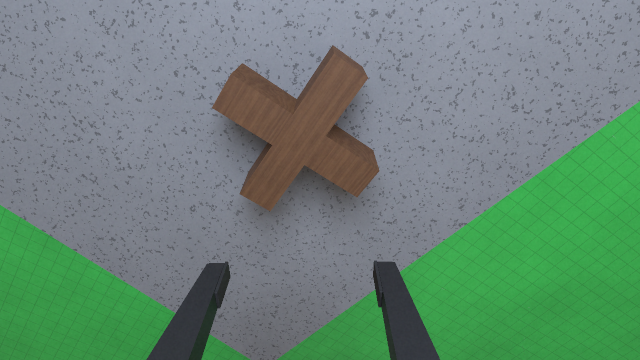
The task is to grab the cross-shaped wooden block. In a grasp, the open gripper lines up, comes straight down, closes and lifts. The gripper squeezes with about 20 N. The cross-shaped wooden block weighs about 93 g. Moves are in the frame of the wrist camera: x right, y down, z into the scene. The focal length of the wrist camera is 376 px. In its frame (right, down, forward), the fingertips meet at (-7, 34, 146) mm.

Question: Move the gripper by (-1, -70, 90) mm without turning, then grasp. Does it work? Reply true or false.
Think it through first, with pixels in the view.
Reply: Open fingertips: (262, 123) and (351, 122)
Their height above the table: 23 mm
Way in: a finger hits the cross-shaped wooden block at (258, 134).
Answer: false

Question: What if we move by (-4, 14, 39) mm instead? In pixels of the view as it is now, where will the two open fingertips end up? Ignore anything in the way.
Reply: (241, 277) and (354, 276)

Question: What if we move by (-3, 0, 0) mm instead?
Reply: (220, 268) and (364, 267)

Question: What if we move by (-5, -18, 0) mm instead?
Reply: (217, 223) and (360, 222)

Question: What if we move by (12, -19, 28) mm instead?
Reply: (269, 212) and (389, 211)

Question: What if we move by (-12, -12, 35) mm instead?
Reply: (222, 227) and (338, 226)

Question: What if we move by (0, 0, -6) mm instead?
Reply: (225, 272) and (375, 271)
